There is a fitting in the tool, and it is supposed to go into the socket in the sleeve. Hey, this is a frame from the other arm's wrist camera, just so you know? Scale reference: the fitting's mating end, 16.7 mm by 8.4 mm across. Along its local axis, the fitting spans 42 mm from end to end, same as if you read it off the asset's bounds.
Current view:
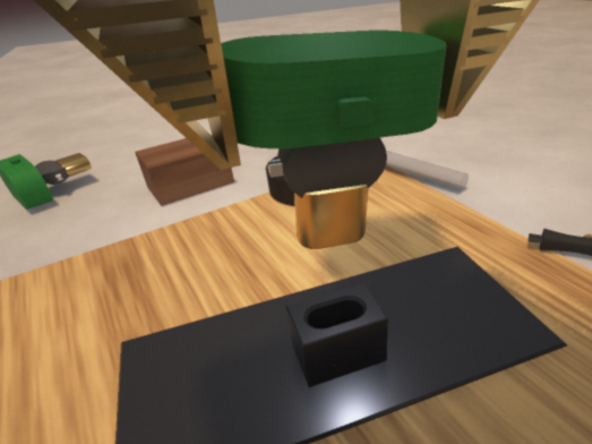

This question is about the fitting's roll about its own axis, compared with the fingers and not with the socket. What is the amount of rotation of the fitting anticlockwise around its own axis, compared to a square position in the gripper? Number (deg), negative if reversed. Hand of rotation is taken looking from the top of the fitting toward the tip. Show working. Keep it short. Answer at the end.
Across its tip, its midline runs from x=299, y=242 to x=362, y=231
Square in the fingers, that would run from x=300, y=244 to x=360, y=229
So it's rolled about 6° clockwise
Answer: -6

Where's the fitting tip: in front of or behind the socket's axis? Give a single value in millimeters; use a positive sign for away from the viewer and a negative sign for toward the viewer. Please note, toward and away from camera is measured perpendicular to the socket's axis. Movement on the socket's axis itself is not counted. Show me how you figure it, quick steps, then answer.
Tip at x=331, y=236, socket at x=335, y=311
Gap along the axis ≈ 29.8 mm
Pushed straight in, it lands at x=337, y=324
Its miss has a component of 13.1 px toward the viewer
Scale that way ≈ 2.48 px/mm
Offset = 13.1 / 2.48 = 5.3 mm
Answer: -5.3

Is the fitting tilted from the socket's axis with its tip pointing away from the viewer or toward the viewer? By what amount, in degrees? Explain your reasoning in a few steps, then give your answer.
If it were straight, the fitting would be seen about 56° from end-on
It's seen about 55° from end-on
Its top leans 56 - 55 = 1° toward the viewer, so its tip points away from the viewer
Answer: 1° away

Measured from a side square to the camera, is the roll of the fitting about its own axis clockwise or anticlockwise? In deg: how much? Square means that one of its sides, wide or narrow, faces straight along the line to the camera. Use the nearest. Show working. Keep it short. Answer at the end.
Across its tip, its midline runs from x=299, y=242 to x=362, y=231
Square to the camera, that would run from x=298, y=236 to x=364, y=236
So it's rolled about 18° anticlockwise
Answer: 18° anticlockwise

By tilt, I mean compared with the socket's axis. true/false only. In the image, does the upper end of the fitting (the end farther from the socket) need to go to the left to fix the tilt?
true

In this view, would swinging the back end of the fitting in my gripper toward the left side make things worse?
No
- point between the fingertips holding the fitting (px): x=334, y=129
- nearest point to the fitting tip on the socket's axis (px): x=328, y=224
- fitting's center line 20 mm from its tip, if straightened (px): x=325, y=157
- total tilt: 4°
